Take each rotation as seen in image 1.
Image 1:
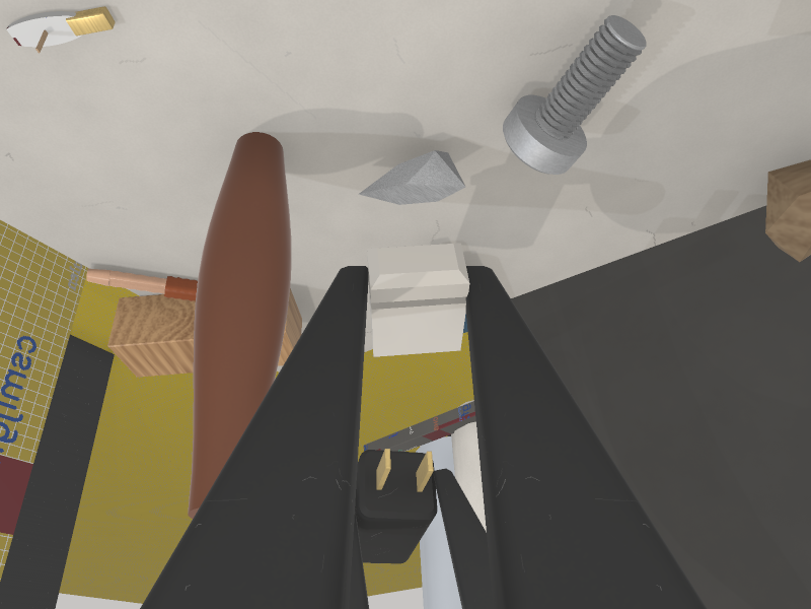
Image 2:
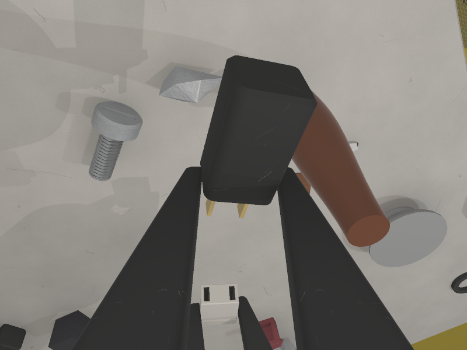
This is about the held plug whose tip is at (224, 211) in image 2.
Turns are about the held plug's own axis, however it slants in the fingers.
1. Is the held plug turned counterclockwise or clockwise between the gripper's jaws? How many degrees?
8 degrees clockwise

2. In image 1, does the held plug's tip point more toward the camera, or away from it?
Toward
